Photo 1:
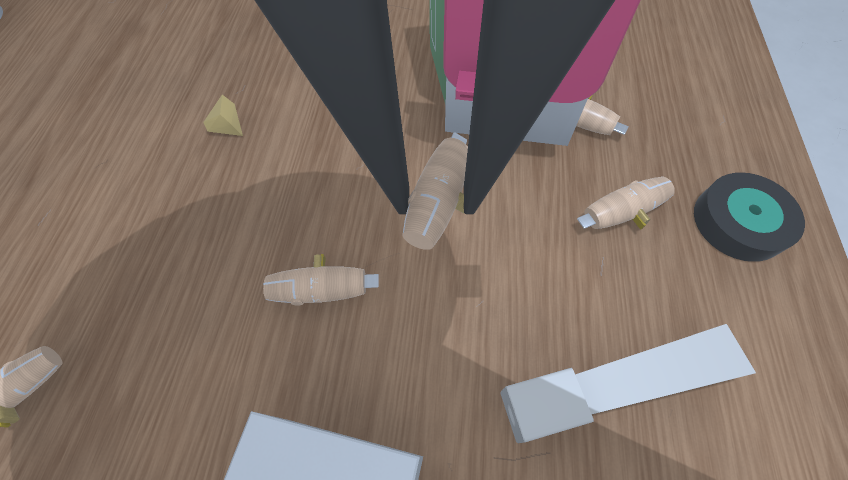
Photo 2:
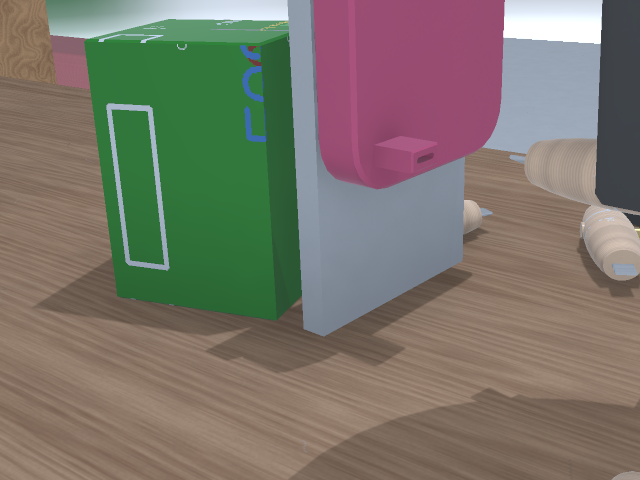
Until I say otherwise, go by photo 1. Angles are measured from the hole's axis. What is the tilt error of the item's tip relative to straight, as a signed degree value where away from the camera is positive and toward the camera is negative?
+3°

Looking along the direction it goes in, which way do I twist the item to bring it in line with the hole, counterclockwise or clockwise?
Twist it 24° counterclockwise.

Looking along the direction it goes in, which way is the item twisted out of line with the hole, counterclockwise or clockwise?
It's twisted 24° clockwise out of line.

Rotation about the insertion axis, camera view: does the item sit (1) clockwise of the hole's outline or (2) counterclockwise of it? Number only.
1

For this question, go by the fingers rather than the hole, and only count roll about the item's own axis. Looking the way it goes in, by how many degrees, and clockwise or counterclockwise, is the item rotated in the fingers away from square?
It's rotated 26° clockwise away from square.

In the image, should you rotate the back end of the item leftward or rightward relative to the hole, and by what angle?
Rightward, 9°

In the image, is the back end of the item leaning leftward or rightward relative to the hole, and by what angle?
Leftward, 9°

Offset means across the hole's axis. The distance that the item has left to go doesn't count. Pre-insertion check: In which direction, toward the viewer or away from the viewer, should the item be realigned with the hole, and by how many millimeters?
Away from the viewer, 3.4 mm

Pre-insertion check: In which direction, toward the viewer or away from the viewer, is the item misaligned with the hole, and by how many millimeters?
Toward the viewer, 3.4 mm

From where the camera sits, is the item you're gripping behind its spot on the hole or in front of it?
In front
